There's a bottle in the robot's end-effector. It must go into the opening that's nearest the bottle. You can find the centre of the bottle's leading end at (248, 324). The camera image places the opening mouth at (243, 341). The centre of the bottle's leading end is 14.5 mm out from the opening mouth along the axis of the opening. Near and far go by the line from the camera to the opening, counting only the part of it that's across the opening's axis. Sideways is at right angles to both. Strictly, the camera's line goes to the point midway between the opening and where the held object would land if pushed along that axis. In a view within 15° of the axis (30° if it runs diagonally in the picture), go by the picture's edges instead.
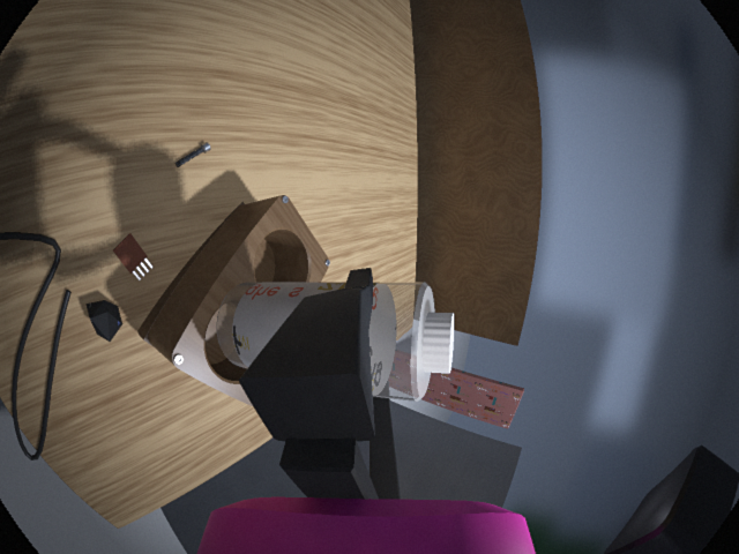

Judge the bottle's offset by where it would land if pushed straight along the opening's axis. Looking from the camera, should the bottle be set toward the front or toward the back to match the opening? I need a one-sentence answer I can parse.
It should be set toward the back.

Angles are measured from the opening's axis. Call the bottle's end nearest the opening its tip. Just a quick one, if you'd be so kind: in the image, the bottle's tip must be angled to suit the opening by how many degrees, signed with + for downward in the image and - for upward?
-5°

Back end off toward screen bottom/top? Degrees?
Toward screen top, 5°

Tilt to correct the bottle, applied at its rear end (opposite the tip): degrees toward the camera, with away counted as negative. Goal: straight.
6°

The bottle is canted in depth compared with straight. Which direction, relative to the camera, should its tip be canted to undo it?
Away from the camera
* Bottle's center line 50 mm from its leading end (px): (306, 332)
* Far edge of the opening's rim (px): (272, 349)
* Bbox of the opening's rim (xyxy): [206, 298, 274, 381]
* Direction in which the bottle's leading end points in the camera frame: [-0.93, 0.01, 0.36]
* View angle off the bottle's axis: 43 degrees
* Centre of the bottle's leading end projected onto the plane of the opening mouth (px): (236, 321)
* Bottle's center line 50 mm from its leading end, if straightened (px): (299, 338)
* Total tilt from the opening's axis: 8 degrees
